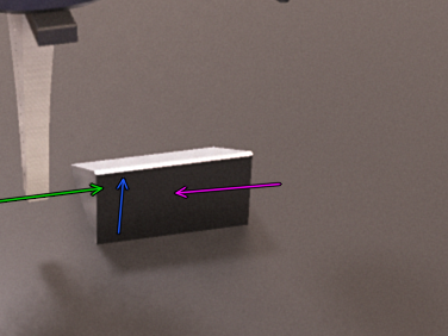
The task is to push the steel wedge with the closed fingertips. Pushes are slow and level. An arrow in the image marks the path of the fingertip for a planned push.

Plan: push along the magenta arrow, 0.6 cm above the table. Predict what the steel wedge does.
It slides along with almost no turn.
